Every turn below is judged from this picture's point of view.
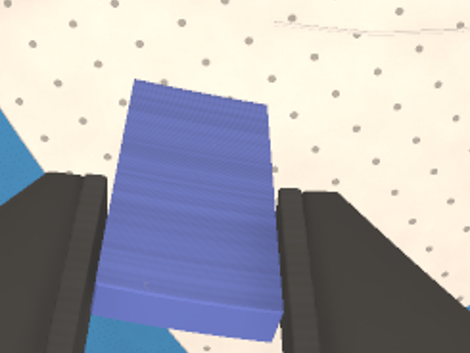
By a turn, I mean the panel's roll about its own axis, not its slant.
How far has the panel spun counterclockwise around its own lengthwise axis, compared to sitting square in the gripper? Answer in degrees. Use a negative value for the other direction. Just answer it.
-8
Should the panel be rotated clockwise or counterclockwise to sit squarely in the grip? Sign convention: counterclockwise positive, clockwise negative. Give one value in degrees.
+8
